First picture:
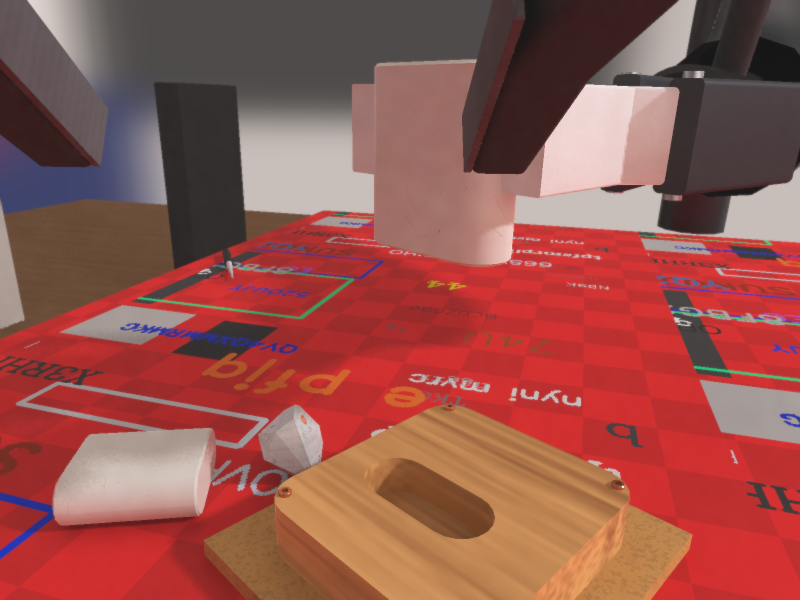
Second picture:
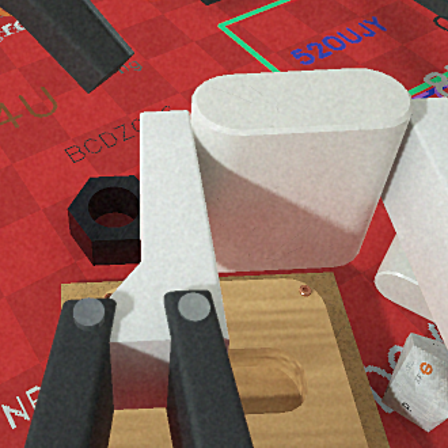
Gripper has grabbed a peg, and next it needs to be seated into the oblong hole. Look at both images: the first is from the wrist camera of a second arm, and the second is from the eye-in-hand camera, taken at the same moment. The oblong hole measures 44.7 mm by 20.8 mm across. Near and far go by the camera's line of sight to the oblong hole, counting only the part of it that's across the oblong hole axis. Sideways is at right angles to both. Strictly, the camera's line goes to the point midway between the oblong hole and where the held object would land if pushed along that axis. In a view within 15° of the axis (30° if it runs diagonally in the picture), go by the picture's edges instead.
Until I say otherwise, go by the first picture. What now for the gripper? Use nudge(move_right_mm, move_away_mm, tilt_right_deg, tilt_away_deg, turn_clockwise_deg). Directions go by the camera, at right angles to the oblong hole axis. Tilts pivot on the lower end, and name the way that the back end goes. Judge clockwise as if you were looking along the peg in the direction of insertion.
nudge(-0.7, -0.7, 0, 1, 0)

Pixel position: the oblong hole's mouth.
[426, 494]

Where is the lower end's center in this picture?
[438, 249]

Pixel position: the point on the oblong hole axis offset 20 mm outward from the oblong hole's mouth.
[428, 435]

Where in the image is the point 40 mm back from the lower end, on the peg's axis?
[445, 83]

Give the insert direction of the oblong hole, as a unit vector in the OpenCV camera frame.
[-0.01, 0.95, 0.33]

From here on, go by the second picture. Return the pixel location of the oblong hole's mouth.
[235, 380]

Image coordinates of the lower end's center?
[270, 240]

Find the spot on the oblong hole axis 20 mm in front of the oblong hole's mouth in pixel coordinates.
[242, 349]

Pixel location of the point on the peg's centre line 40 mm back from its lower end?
[297, 114]

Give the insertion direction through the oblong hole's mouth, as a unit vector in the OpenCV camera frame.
[0.03, 0.72, 0.70]

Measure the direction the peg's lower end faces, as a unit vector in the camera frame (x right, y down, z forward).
[0.04, 0.72, 0.69]

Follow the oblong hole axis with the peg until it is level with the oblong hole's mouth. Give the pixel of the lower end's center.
[235, 383]

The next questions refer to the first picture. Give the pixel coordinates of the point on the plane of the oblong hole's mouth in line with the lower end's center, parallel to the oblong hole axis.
[428, 493]
